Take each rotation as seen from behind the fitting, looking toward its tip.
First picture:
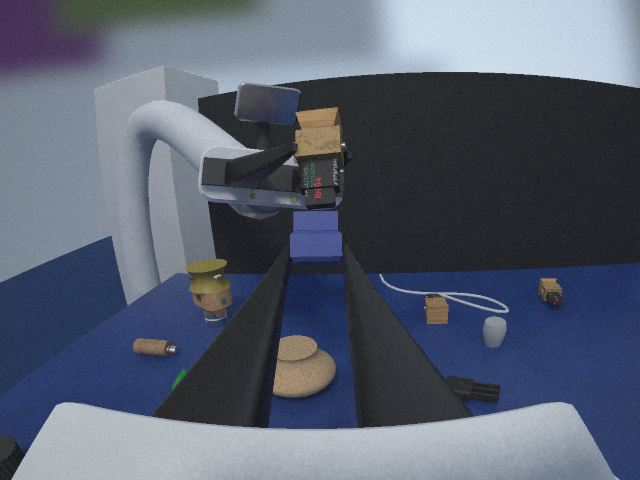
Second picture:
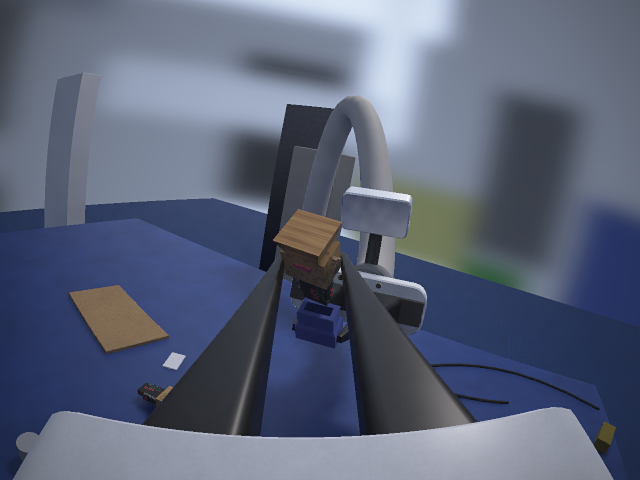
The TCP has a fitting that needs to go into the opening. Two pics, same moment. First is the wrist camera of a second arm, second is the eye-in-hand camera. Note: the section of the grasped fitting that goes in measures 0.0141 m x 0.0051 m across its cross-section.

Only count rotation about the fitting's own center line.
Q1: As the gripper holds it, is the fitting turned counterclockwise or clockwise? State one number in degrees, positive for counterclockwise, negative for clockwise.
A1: -29
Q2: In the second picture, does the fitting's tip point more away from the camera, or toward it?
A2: Away
